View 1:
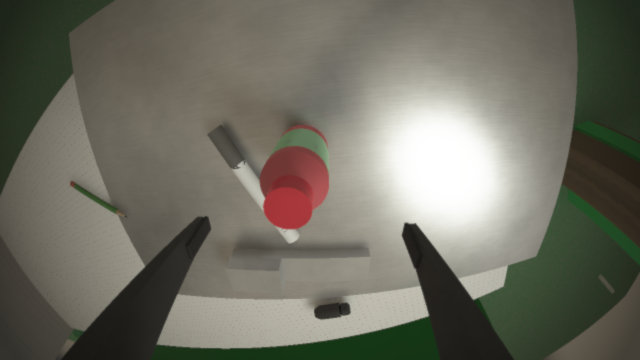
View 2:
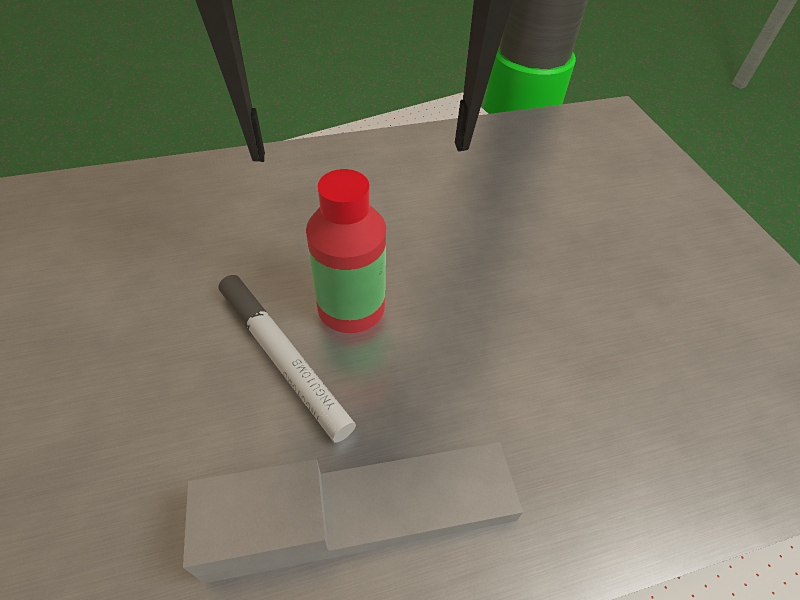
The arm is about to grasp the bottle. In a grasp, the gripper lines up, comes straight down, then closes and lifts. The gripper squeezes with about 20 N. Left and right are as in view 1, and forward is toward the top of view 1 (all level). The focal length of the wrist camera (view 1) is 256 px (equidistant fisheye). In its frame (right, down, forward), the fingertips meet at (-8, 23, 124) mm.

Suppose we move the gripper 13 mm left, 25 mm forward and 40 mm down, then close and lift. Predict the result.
The fingers miss it, and close on air.

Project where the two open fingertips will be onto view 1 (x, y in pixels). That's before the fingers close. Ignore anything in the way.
(208, 151) and (369, 154)
